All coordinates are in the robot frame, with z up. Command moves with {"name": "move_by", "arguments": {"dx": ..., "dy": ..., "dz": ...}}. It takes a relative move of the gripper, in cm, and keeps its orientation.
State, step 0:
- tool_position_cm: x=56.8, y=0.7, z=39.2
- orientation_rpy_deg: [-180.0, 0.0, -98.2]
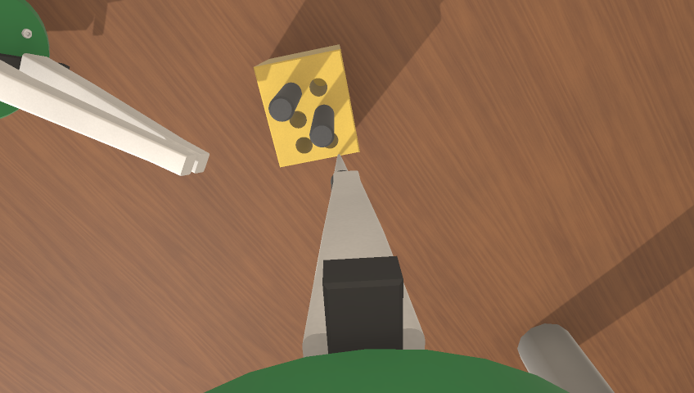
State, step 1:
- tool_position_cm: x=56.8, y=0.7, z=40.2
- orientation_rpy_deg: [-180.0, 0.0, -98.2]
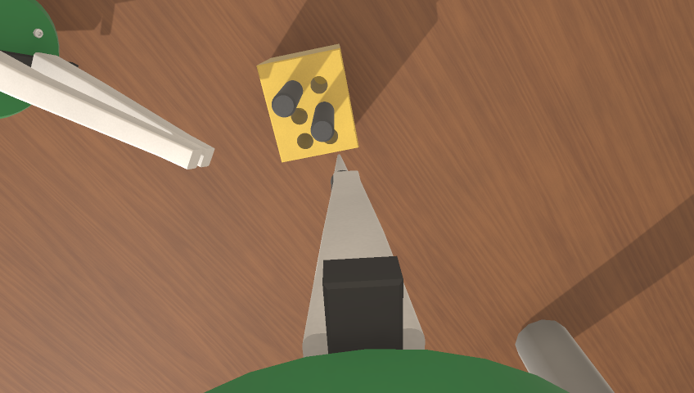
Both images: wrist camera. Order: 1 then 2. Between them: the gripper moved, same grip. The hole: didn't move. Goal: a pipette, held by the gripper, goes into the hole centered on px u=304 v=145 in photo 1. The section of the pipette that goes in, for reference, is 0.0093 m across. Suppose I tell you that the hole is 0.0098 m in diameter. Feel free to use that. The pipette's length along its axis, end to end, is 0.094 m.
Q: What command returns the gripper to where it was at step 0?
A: {"name": "move_by", "arguments": {"dx": 0.0, "dy": 0.0, "dz": -1.0}}

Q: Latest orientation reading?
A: [-180.0, 0.0, -98.2]
